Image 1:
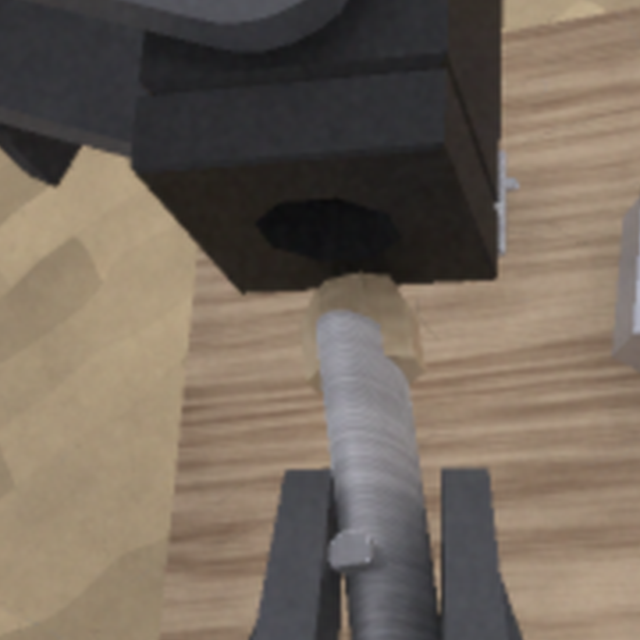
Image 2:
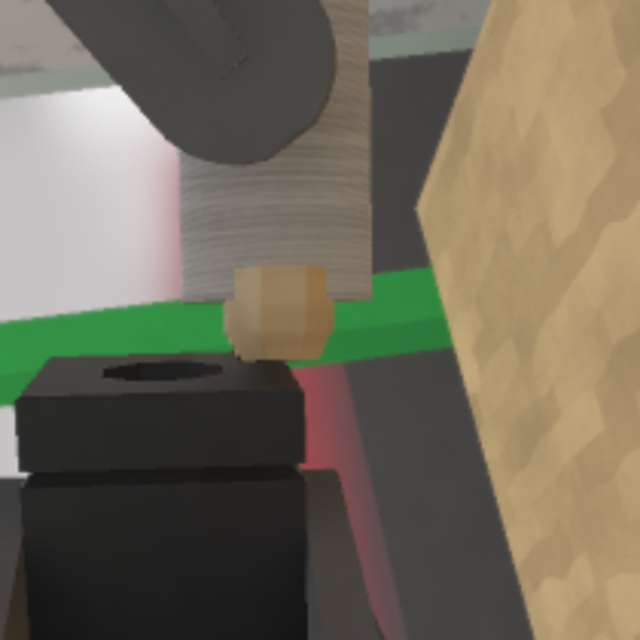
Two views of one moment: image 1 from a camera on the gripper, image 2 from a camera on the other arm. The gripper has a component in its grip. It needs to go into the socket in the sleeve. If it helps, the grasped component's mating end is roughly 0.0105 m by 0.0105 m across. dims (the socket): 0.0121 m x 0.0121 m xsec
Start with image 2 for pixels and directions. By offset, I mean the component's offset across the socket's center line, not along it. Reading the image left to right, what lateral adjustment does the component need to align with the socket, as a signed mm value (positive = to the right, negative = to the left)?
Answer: -12 mm
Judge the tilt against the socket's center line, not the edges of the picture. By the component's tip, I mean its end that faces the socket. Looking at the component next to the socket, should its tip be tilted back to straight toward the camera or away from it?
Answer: Its tip should be tilted back away from the camera.
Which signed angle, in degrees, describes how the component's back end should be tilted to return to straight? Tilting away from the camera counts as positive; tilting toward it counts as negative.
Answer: -9°
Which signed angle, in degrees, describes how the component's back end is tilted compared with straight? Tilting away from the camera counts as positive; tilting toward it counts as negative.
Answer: +9°
